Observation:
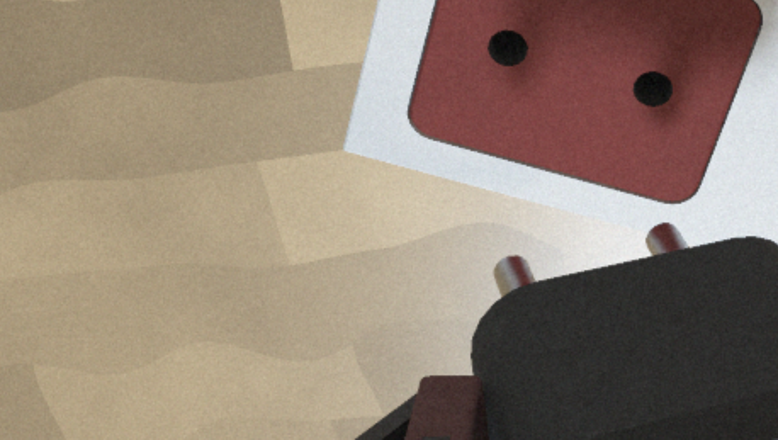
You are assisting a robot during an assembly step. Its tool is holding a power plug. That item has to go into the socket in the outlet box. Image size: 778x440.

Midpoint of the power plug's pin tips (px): (586, 251)
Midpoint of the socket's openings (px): (580, 68)
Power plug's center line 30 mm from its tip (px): (668, 413)
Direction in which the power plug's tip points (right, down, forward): [-0.29, -0.38, 0.88]
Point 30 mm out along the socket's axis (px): (563, 199)
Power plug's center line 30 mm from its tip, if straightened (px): (569, 428)
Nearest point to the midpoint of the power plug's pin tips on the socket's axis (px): (573, 125)
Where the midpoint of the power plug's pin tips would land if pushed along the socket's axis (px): (593, 187)
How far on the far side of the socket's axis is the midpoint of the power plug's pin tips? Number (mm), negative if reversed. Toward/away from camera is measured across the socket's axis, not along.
17.3
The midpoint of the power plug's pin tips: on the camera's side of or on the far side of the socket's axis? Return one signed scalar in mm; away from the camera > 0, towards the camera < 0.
17.3
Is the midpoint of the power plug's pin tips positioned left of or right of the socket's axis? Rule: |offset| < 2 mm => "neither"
Right
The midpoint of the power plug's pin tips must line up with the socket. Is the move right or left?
Left
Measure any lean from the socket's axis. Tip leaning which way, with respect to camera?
Away from the camera.
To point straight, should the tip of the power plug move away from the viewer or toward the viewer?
toward
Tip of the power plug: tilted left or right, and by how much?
Left by 19°
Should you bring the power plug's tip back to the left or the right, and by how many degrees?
The right, 19°
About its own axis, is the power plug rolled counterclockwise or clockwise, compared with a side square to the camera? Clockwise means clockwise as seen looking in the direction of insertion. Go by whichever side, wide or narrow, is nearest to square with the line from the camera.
Clockwise
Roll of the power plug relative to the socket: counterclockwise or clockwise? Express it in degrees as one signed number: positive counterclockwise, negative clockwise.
19
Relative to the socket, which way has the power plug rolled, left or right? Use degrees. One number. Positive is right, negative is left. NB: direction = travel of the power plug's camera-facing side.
-19
